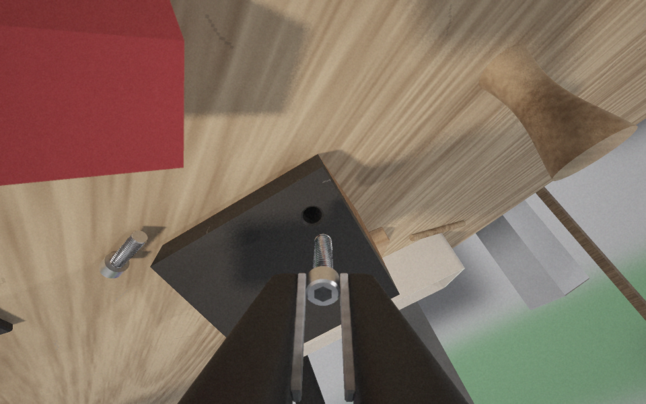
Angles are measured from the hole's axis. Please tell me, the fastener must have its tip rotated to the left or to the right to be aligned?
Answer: To the left.

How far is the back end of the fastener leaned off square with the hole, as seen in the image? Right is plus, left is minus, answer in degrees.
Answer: -7°

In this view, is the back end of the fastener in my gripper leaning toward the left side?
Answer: Yes

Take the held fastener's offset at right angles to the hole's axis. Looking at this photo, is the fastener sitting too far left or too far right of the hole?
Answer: It's sitting too far right.

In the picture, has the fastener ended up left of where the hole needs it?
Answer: No

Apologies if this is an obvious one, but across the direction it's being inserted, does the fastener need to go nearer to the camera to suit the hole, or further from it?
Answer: further
